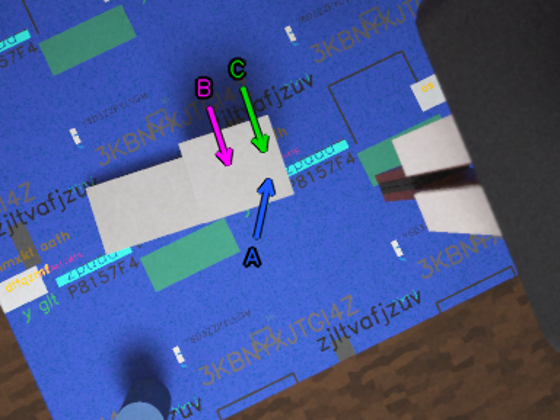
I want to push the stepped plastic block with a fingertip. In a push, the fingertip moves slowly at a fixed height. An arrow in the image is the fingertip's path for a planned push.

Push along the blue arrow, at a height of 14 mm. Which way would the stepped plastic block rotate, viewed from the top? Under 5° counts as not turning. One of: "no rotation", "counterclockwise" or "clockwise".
counterclockwise
